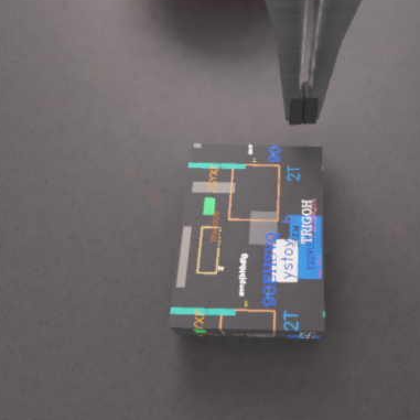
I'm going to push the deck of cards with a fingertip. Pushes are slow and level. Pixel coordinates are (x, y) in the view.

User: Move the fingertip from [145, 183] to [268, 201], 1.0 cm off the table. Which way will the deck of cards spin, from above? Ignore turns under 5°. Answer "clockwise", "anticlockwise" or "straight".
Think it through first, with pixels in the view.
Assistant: In the view, it goes mostly right.
The center of mass is at [253, 236].
The push's line passes above the center of mass.
Pushing right, above the center of mass, turns it clockwise.
Answer: clockwise
